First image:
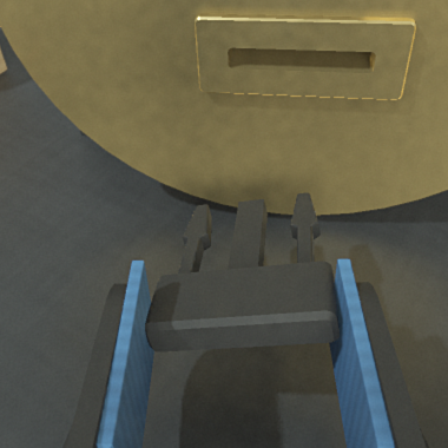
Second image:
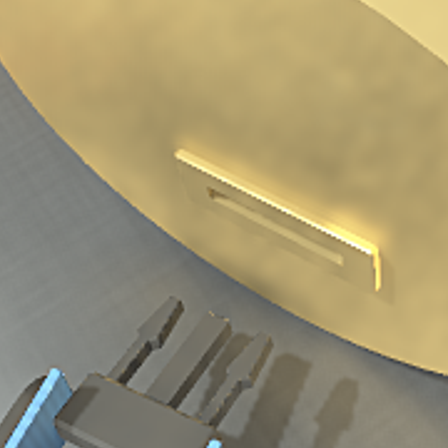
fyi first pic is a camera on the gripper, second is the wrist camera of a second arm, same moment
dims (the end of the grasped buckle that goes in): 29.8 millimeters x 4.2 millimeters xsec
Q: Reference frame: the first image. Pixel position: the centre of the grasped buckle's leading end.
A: (253, 206)
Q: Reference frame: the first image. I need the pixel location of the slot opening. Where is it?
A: (300, 60)
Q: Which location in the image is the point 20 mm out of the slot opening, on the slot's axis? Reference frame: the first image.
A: (298, 117)
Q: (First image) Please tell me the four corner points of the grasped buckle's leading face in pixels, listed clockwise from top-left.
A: (195, 205), (309, 192), (312, 207), (200, 219)
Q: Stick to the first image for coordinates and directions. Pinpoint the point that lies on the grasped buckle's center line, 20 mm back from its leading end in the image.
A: (246, 264)
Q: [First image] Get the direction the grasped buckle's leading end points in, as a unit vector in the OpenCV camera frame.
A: [0.14, -0.45, 0.88]
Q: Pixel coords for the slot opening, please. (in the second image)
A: (273, 225)
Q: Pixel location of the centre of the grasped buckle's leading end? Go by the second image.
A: (220, 320)
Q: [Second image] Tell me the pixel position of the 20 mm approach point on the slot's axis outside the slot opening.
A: (218, 308)
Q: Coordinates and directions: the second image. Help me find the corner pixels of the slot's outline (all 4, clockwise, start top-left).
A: (206, 185), (341, 254), (342, 266), (209, 198)
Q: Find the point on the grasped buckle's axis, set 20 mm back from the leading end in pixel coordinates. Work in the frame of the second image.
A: (168, 391)
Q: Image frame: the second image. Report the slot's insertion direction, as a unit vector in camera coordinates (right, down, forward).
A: [0.52, -0.75, 0.40]
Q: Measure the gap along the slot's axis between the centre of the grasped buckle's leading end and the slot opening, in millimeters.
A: 13.1
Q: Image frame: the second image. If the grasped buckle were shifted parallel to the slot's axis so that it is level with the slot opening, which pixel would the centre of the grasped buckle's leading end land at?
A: (252, 272)
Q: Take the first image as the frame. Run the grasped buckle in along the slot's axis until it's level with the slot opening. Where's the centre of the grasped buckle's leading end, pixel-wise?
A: (257, 168)
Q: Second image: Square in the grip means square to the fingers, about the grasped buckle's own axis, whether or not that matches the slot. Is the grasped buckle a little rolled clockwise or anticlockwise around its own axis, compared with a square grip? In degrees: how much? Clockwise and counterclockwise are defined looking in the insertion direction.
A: 11° anticlockwise
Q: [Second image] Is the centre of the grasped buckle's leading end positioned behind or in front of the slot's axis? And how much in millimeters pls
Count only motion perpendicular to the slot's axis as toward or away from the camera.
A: 33.1 mm behind
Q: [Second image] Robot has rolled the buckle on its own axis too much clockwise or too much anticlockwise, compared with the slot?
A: anticlockwise
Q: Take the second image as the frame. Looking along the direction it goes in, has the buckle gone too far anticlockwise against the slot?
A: Yes
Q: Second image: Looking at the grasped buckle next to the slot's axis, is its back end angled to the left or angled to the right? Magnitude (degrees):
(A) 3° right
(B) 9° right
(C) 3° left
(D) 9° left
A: C
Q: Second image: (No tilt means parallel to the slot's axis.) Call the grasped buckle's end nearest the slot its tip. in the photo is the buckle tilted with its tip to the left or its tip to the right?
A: right
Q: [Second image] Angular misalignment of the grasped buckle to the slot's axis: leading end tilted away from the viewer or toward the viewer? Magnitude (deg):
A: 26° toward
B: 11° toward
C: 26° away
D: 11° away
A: D
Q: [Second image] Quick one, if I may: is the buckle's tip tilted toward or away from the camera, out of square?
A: Away
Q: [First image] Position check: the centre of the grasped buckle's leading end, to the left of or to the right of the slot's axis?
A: Left
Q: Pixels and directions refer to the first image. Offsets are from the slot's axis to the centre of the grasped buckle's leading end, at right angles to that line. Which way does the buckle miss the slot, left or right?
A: left
